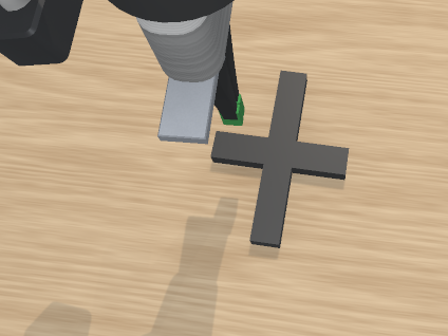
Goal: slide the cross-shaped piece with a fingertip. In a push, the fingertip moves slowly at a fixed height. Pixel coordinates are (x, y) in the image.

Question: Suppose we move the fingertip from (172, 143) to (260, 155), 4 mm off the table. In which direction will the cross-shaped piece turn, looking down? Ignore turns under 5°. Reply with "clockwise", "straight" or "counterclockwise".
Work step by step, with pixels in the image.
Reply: In the image, it goes mostly right.
The center of mass is at (280, 155).
The push's line passes through the center of mass.
Pushing right, through the center of mass, slides it with almost no turn.
Answer: straight
